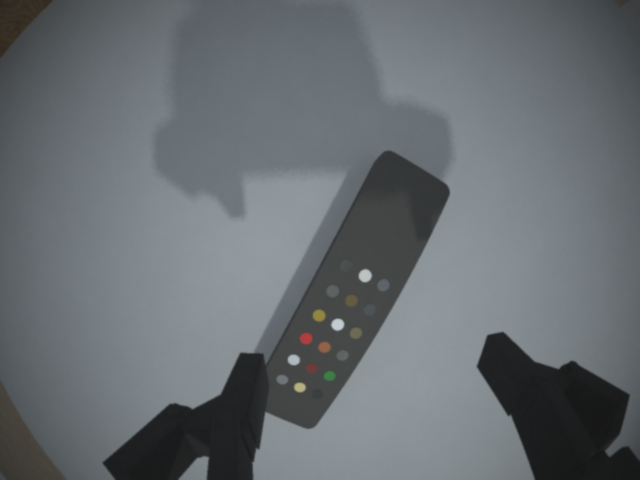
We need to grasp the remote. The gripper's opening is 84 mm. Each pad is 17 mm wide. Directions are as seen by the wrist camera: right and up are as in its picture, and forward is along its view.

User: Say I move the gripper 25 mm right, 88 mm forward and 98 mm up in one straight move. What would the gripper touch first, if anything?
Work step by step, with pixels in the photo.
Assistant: Path of the gripper's tip: (382, 366) to (391, 162)
Height above the table: 81 mm to -11 mm
After 116 mm, a finger hits the table at (450, 191).
Answer: The table
